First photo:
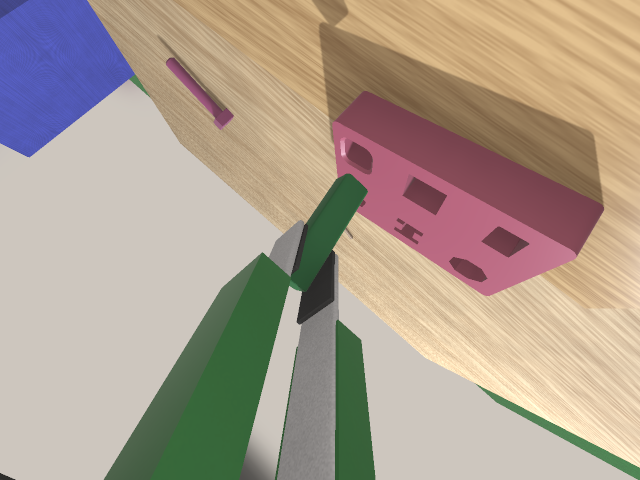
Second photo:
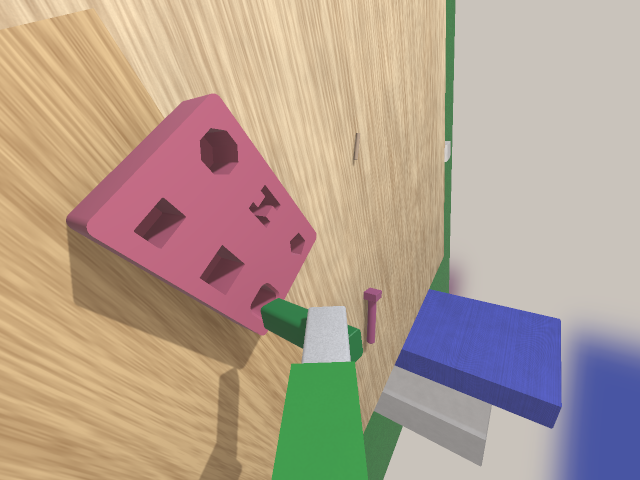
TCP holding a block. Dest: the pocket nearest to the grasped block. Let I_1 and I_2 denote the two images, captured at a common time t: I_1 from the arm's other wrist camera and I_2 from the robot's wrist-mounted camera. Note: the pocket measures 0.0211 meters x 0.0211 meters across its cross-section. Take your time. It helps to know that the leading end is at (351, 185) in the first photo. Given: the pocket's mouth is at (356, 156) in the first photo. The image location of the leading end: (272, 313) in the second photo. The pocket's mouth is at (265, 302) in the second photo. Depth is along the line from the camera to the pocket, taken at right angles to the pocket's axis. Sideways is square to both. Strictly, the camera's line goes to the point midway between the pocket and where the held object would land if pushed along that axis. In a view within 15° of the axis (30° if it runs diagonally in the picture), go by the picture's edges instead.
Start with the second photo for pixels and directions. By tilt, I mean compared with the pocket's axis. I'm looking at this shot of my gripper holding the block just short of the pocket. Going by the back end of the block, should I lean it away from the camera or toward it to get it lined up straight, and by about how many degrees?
Away from the camera, 10°
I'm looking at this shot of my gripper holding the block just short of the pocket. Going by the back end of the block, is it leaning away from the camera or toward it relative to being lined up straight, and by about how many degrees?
Toward the camera, 10°
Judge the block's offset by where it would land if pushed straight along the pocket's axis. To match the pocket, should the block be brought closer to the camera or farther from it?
Farther
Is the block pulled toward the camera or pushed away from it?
pulled
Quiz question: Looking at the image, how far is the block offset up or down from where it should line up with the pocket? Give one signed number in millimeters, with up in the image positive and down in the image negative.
-5.2 mm
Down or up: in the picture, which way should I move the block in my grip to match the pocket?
up
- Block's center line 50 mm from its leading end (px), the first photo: (305, 256)
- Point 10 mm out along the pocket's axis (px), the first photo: (346, 167)
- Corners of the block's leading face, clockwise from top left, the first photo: (335, 179), (349, 172), (369, 191), (353, 197)
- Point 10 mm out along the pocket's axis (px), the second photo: (275, 305)
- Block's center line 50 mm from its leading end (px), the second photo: (328, 338)
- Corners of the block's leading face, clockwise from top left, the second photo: (259, 307), (279, 297), (283, 317), (265, 329)
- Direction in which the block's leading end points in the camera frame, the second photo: [-0.71, -0.09, 0.70]
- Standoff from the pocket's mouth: 22.3 mm
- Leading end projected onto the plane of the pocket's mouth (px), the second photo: (249, 304)
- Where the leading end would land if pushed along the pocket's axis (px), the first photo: (374, 159)
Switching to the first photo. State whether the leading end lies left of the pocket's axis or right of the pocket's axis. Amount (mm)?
Right, 9.5 mm
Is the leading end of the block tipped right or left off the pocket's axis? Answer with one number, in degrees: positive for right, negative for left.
-7
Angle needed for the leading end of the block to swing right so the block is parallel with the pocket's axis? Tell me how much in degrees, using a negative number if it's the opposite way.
+7
